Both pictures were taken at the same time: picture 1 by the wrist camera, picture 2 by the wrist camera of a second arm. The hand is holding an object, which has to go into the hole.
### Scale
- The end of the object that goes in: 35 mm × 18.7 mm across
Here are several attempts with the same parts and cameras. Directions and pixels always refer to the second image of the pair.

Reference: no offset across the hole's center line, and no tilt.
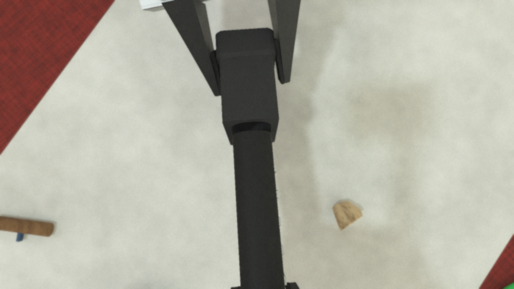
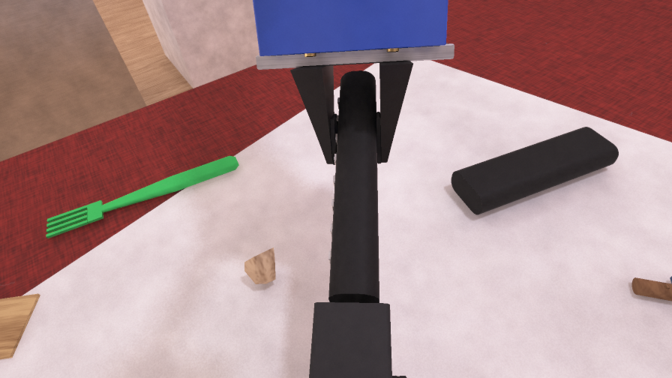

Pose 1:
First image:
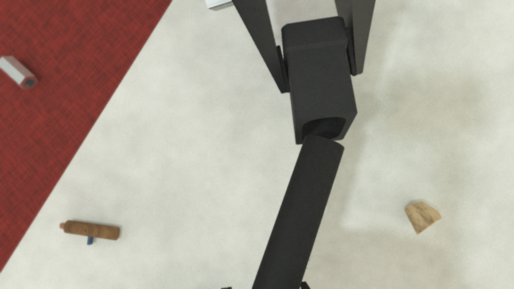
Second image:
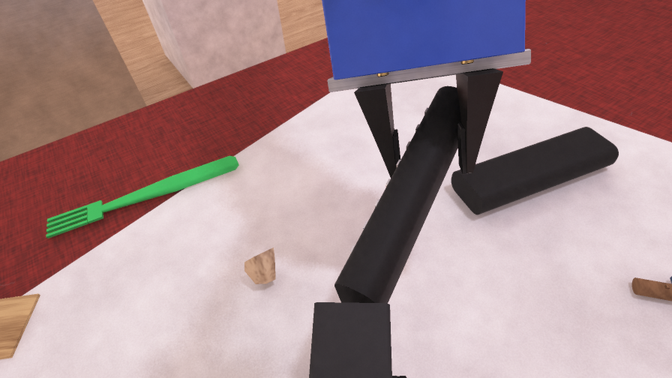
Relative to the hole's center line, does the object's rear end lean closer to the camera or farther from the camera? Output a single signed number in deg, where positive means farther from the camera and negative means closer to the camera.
-1
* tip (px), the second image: x=357, y=304

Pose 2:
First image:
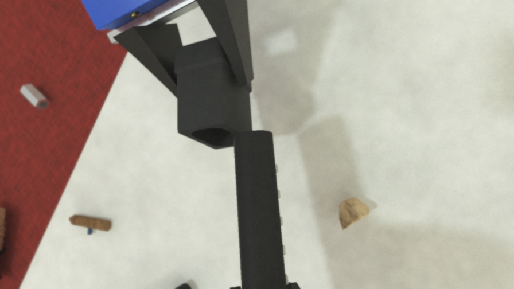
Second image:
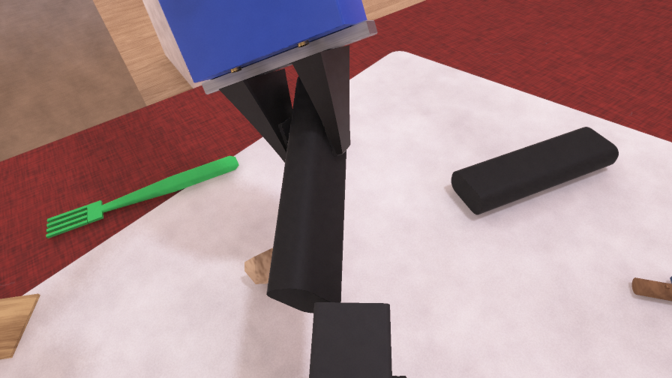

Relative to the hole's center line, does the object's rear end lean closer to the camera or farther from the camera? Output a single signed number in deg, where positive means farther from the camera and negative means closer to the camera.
0
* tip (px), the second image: x=305, y=302
